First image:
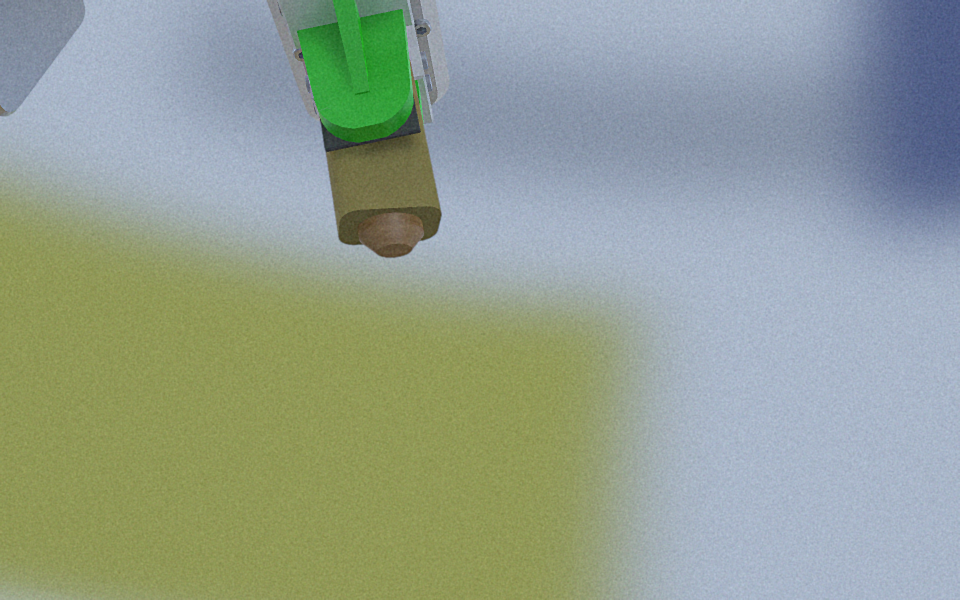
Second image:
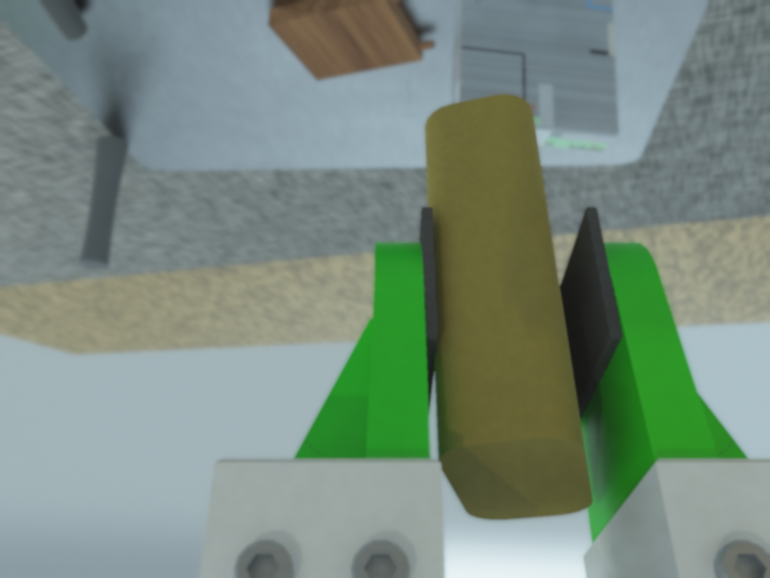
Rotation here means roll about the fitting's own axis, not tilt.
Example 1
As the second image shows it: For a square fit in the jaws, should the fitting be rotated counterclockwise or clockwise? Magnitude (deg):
15° clockwise
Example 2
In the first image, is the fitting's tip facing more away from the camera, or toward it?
toward
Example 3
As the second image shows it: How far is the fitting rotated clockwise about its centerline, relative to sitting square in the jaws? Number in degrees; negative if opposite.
-15
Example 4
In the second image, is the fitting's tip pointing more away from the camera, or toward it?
away
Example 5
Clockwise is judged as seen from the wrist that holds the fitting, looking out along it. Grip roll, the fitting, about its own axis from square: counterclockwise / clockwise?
counterclockwise
